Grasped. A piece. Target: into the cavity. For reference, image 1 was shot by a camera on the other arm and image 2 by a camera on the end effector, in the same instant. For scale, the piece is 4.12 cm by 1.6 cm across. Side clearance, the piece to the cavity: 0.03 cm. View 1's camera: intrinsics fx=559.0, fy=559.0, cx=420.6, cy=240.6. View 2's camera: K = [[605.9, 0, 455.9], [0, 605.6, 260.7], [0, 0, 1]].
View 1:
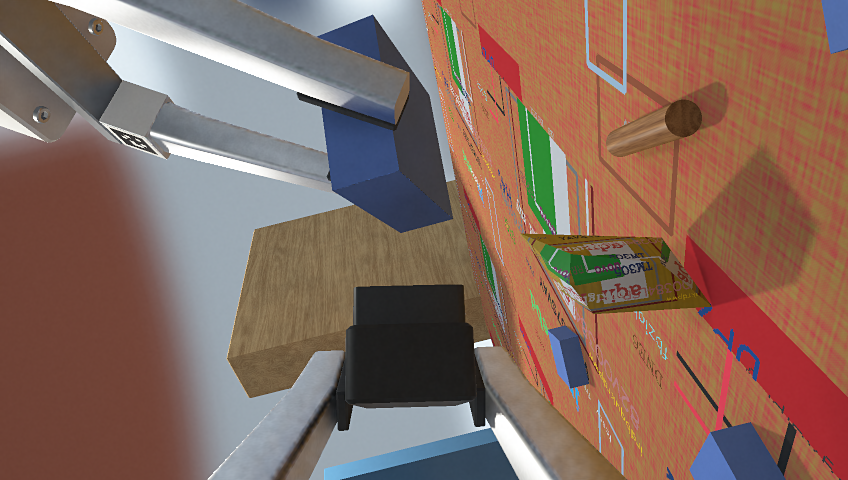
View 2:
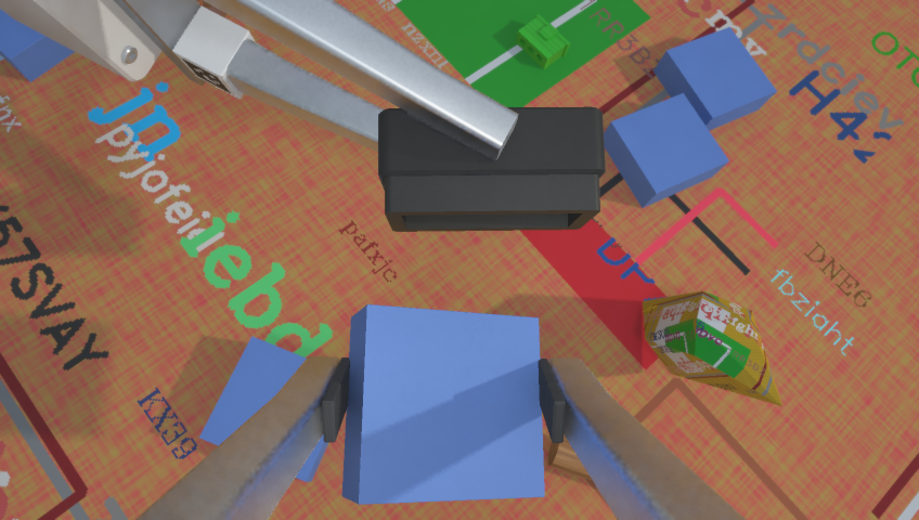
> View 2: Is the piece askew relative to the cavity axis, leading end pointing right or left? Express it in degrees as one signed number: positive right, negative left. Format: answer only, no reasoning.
0.8

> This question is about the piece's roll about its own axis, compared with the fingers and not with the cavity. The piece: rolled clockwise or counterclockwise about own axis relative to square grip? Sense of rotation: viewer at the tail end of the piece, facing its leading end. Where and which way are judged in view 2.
clockwise

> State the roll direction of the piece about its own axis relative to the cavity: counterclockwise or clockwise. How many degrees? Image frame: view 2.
20.6° clockwise

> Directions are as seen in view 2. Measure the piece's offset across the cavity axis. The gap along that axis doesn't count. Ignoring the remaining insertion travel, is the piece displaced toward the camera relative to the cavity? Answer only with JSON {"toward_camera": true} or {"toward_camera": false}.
{"toward_camera": true}

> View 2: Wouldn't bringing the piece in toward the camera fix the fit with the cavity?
No

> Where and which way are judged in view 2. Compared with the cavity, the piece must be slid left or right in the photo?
Right

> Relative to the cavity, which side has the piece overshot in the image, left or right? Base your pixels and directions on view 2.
Left

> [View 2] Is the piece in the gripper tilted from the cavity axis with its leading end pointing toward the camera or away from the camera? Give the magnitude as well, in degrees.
8.0° away

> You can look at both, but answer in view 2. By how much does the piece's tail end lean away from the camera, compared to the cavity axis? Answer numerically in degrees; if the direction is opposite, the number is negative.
-8.0
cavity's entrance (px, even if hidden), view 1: [409, 307]
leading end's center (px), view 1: [400, 206]
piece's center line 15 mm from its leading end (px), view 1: [391, 152]
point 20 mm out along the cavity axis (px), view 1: [407, 232]
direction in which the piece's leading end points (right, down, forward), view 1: [0.16, 0.95, -0.28]
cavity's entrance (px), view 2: [489, 221]
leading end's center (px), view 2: [444, 317]
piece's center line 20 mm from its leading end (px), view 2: [444, 404]
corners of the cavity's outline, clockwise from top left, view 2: [401, 215], [582, 213], [568, 227], [405, 229]
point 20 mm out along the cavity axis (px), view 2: [491, 303]
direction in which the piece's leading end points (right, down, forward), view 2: [0.00, -0.96, 0.27]
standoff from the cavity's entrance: 23 mm
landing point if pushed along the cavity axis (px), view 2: [443, 220]
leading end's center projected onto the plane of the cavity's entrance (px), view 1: [401, 298]

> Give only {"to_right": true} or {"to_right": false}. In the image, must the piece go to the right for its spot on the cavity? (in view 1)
{"to_right": true}

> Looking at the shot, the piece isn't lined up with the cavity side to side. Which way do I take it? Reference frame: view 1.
Right

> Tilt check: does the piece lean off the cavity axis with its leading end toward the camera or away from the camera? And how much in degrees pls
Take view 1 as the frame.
1.1° away

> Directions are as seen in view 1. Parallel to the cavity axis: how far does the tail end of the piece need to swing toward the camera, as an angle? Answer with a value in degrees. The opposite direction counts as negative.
-1.1
